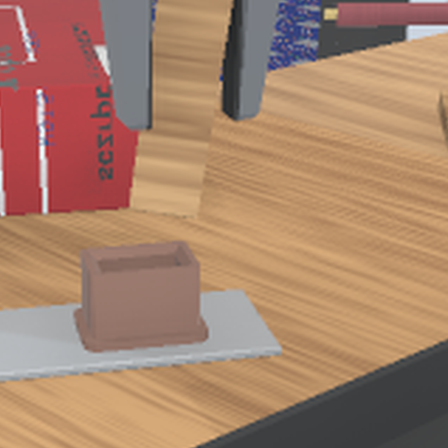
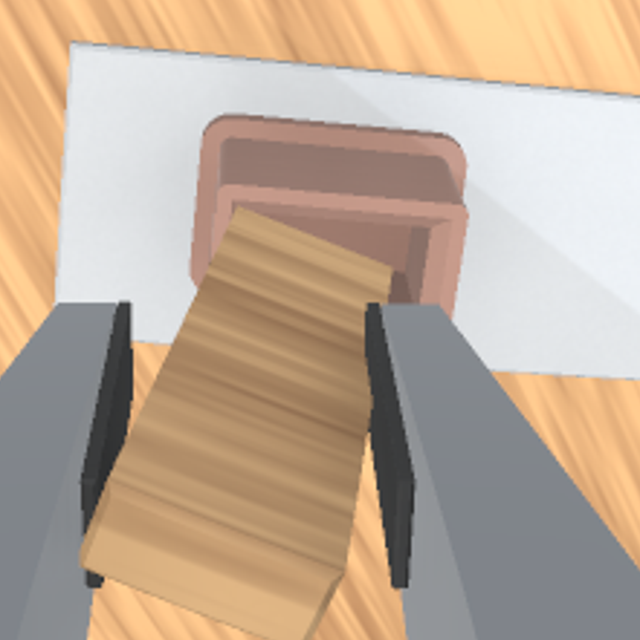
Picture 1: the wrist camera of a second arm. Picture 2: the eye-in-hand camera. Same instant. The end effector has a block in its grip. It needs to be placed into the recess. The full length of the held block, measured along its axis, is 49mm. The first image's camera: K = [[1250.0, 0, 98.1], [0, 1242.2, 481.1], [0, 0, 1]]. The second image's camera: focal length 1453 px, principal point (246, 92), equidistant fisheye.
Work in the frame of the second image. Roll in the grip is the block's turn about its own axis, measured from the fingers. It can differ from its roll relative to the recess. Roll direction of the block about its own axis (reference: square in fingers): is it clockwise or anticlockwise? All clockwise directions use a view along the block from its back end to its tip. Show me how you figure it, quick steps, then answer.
Across its tip, its midline runs from (231, 238) to (373, 294)
Square in the fingers, that would run from (227, 262) to (378, 270)
So it's rolled about 20° clockwise
=> Clockwise
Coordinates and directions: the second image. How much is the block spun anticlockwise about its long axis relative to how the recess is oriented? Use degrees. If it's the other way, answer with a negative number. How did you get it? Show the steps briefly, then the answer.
Across its tip, its midline runs from (231, 238) to (373, 294)
Matched to the recess, that would run from (227, 255) to (378, 277)
So it's rolled about 15° clockwise
=> -15
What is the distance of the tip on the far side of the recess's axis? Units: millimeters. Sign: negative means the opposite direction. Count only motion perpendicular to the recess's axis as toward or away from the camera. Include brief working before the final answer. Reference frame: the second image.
The second image: tip at (302, 266), recess at (335, 273)
The first image: tip at (163, 210), recess at (139, 257)
Let g be the gap along the axis, d the offset away from the second image's camera, and s the offset to the right in the second image
s ≈ -2.9 mm
In the second image it looks -1.0 mm out along the axis: 0.39 g + 0.92 d + 0.02 s = -1.0
In the first image it looks 9.8 mm out along the axis: 0.93 g + 0.34 d - 0.15 s = 9.8
Solving: g = 12.4 mm, d = -6.3 mm
=> -6.3
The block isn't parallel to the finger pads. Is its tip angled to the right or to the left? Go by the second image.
Right
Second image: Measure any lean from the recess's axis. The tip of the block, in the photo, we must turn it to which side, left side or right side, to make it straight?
left
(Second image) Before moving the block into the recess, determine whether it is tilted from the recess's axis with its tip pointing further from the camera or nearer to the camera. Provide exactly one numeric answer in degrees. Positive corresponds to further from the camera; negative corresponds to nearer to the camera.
2
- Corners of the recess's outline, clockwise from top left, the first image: (95, 253), (174, 246), (184, 262), (103, 269)
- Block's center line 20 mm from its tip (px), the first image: (177, 116)
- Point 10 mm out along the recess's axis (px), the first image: (139, 214)
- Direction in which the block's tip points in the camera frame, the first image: [-0.12, 0.86, 0.50]
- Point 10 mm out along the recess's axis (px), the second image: (341, 315)
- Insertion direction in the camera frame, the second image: [0.00, -0.26, 0.96]
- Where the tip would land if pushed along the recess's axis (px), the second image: (298, 217)
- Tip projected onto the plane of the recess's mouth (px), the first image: (163, 265)
